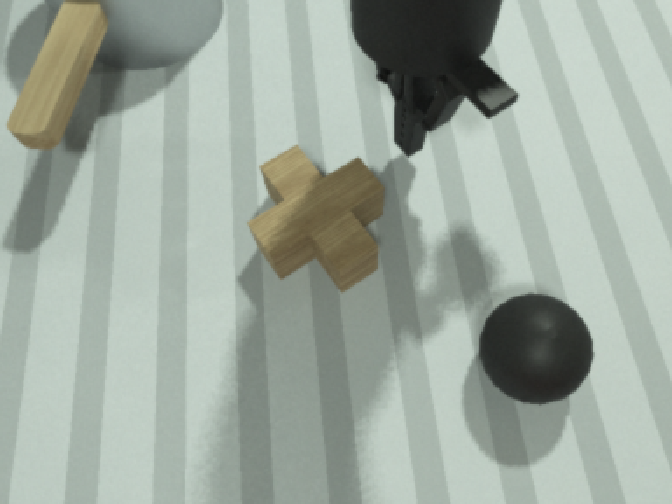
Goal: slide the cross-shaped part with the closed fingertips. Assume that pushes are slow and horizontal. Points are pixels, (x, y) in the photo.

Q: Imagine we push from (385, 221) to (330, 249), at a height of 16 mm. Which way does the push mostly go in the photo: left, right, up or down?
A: left

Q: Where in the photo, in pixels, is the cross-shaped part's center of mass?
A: (319, 218)

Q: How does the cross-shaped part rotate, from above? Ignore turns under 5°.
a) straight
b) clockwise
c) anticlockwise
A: b
